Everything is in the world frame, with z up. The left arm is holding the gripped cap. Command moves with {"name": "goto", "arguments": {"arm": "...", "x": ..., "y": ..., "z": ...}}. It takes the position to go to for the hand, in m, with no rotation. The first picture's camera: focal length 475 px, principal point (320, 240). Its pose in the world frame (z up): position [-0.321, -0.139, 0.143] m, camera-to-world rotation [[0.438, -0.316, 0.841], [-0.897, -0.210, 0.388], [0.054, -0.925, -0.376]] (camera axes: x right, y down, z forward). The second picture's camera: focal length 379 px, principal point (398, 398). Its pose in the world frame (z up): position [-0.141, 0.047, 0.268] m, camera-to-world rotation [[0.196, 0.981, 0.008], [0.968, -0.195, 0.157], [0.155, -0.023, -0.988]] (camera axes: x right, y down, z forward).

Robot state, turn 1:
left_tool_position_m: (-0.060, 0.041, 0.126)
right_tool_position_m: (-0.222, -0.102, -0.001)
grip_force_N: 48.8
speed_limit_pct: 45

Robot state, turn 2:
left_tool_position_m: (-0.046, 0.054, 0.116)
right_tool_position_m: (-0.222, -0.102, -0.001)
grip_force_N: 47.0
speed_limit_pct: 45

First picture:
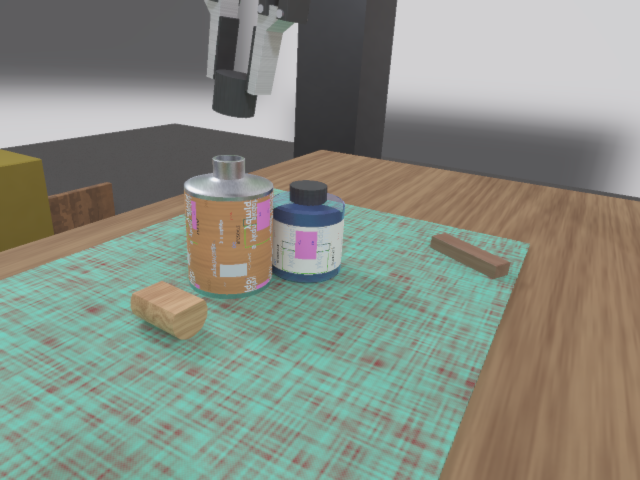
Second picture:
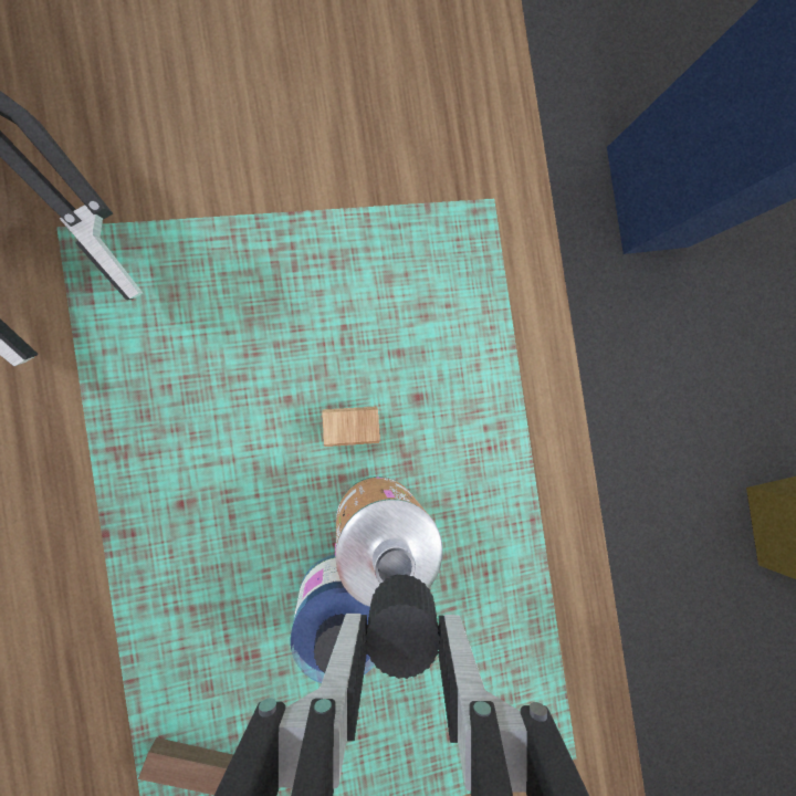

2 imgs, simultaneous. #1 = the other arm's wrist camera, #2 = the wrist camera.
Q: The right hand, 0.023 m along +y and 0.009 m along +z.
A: {"name": "goto", "arguments": {"arm": "right", "x": -0.222, "y": -0.079, "z": 0.008}}
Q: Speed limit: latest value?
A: 45%
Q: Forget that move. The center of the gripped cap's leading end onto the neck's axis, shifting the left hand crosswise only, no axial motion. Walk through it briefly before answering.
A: Now at (-0.046, 0.054, 0.116)
Move by (-0.003, 0.002, 0.000)
x: -0.046 - 0.003 = -0.049
y: 0.054 + 0.002 = 0.056
z: 0.116 + 0.000 = 0.116
So: {"name": "goto", "arguments": {"arm": "left", "x": -0.049, "y": 0.056, "z": 0.116}}
